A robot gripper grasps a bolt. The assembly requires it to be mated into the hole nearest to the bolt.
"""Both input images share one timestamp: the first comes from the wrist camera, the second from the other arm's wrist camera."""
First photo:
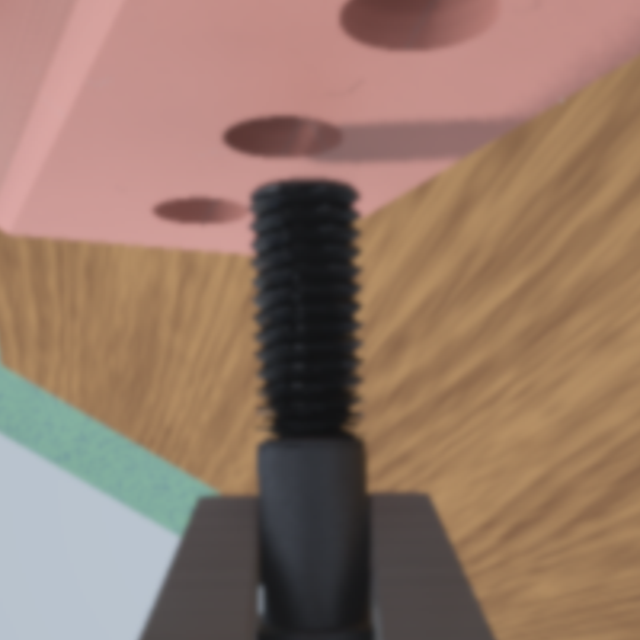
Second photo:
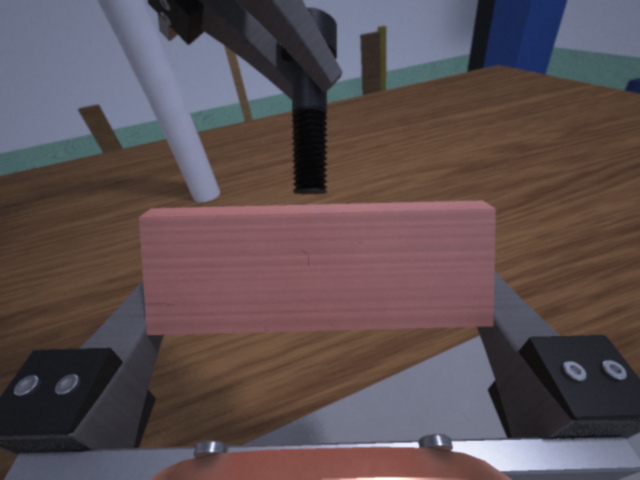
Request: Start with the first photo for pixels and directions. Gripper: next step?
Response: Move the bolt 0.0021 m left and 0.0026 m towards the camera. Then guide it straight in.
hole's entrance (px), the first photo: (282, 138)
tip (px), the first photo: (304, 192)
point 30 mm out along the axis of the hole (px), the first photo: (288, 431)
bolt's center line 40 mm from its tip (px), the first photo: (315, 574)
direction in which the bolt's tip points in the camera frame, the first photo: [-0.03, -1.00, -0.01]
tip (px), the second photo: (310, 193)
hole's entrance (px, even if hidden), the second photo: (305, 207)
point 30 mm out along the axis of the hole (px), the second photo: (303, 114)
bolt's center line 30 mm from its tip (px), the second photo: (309, 102)
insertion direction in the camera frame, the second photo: [0.02, 1.00, 0.07]
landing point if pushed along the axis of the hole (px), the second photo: (310, 207)
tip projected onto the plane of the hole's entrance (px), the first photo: (303, 146)
